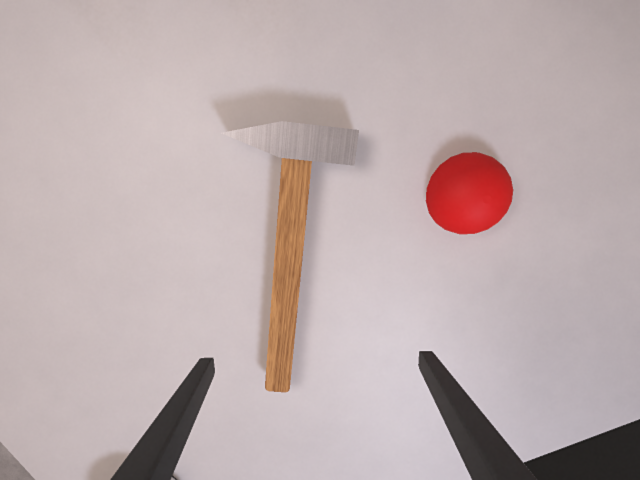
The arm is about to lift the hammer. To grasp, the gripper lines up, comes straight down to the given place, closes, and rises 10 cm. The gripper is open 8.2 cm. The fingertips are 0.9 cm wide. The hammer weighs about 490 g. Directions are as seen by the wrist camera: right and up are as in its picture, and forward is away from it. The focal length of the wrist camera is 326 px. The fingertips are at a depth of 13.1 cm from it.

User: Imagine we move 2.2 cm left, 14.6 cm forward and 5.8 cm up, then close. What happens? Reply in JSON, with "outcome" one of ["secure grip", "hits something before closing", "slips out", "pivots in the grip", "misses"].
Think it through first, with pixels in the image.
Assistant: Open fingertips: (244, 230) and (341, 228)
Their height above the table: 1.2 cm
Way in: clear.
The fingers overlap it by 0.8 cm from their tips.
Width at the pads: 2.4 cm
Once gripped, the pads press on it about 5° from head-on.
Weight: about 490 g
Center of mass: (301, 161), 5.7 cm horizontally from the middle of where it's gripped
That's more twist than the pads can resist.
Answer: {"outcome": "pivots in the grip"}

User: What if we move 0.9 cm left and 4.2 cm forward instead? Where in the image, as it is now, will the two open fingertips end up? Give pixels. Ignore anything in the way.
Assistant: (223, 334) and (377, 329)

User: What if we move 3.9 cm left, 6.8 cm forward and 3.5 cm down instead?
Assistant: (185, 379) and (320, 375)
